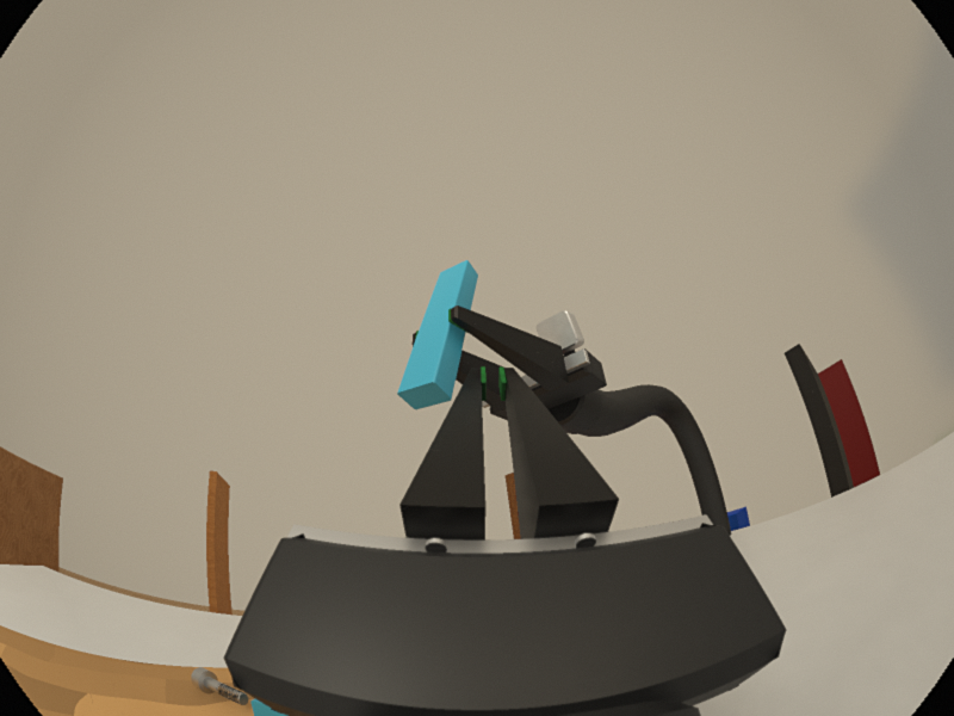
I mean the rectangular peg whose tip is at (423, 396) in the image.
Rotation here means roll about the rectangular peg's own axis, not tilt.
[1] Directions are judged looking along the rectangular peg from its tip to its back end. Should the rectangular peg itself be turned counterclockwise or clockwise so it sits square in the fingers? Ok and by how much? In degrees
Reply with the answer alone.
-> 10° counterclockwise
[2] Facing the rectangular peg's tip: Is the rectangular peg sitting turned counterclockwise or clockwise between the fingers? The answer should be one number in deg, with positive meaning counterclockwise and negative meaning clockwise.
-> -10
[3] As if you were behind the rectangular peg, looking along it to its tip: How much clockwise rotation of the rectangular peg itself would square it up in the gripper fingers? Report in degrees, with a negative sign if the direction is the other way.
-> 10
